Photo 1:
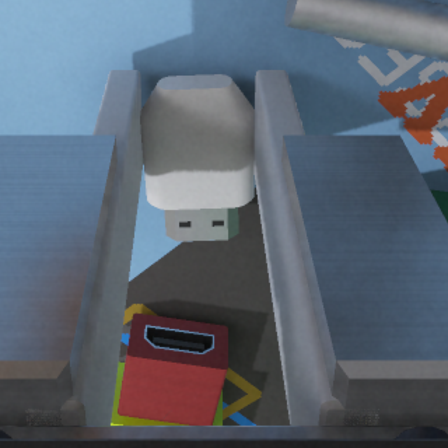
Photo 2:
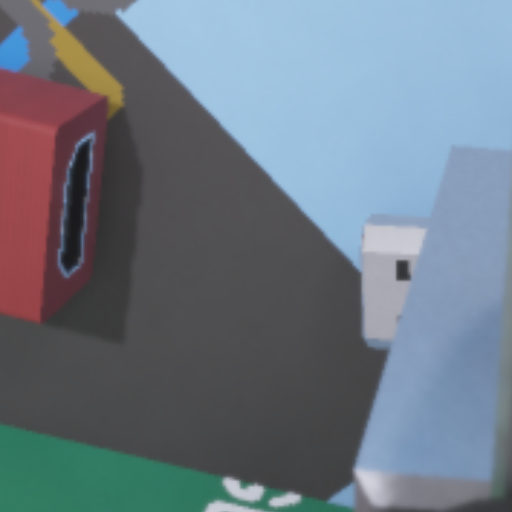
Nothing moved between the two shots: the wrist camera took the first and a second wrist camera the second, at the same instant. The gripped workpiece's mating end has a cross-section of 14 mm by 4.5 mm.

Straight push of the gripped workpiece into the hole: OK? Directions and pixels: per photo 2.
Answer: Not yet. Tilt the gripped workpiece's tail end 10.7 degrees down in the image and 4.6 degrees away from the camera, pivoting on its leading end. Turn it 2.1 degrees clockwise, as seen from its tail end. Then push it straight in.
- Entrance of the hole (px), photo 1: (179, 340)
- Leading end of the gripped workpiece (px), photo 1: (202, 234)
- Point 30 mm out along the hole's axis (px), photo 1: (202, 234)
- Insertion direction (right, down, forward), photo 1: [-0.16, 0.85, 0.50]
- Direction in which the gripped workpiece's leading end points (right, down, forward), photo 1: [0.04, 0.88, 0.48]
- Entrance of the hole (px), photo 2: (74, 209)
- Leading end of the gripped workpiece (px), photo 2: (366, 285)
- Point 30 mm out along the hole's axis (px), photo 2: (365, 284)
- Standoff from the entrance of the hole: 30.1 mm
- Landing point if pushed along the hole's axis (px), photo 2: (74, 209)
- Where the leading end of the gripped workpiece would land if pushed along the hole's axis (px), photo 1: (179, 340)
